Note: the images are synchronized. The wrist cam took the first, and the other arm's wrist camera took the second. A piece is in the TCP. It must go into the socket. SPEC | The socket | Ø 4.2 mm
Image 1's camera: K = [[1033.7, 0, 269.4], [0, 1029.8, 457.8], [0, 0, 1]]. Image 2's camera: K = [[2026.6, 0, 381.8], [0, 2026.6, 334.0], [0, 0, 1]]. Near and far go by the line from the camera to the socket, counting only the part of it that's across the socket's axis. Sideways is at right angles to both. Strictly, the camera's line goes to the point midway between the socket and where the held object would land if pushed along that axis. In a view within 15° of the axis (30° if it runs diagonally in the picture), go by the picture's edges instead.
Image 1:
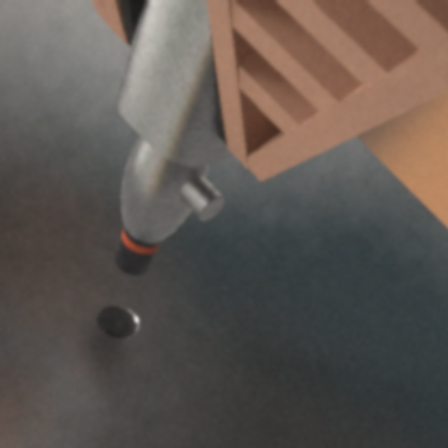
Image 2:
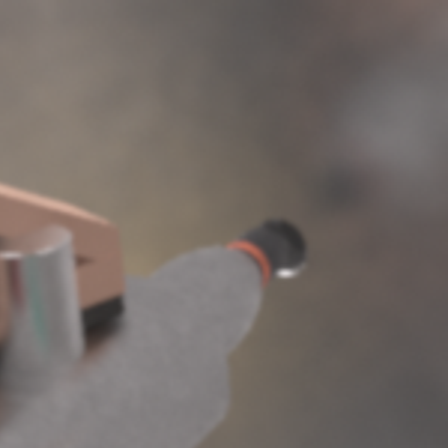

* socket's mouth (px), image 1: (117, 321)
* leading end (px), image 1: (131, 262)
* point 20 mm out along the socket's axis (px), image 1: (169, 174)
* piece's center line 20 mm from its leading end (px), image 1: (194, 98)
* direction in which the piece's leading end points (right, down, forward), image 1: [-0.37, 0.55, 0.75]
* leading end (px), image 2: (263, 251)
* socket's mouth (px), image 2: (280, 247)
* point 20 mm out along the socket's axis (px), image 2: (143, 355)
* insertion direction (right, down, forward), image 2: [0.40, -0.38, 0.83]
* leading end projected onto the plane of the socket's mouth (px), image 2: (299, 222)
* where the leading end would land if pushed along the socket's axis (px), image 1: (118, 301)

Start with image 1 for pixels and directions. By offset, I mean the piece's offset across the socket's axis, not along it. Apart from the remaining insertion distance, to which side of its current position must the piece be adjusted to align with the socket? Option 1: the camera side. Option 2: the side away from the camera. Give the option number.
1

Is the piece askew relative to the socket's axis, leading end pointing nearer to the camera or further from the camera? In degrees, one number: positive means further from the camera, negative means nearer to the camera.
-2

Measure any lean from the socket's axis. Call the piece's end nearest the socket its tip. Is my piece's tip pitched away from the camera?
No.

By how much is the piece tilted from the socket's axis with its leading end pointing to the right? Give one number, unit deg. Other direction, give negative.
-1

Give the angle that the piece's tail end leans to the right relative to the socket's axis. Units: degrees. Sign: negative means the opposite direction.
1
